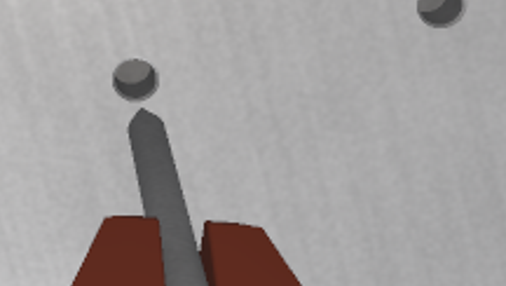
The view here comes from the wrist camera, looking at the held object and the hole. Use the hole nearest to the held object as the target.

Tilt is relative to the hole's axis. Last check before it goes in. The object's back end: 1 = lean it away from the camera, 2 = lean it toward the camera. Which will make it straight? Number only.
2

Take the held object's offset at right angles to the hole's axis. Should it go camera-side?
Yes.

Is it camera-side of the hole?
No.

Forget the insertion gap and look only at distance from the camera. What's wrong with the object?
Too far from the camera.

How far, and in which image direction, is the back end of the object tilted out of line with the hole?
2° to the left
